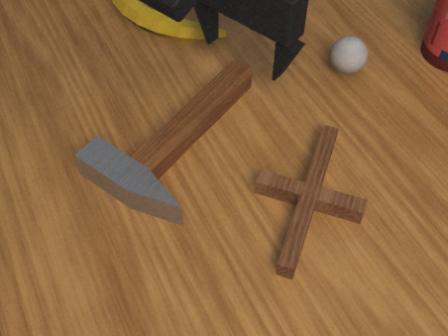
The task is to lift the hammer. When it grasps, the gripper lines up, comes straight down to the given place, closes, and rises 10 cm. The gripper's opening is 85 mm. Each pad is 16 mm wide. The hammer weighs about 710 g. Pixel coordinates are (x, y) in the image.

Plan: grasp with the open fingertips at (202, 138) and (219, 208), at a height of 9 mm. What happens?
A finger hits the hammer on the way in.
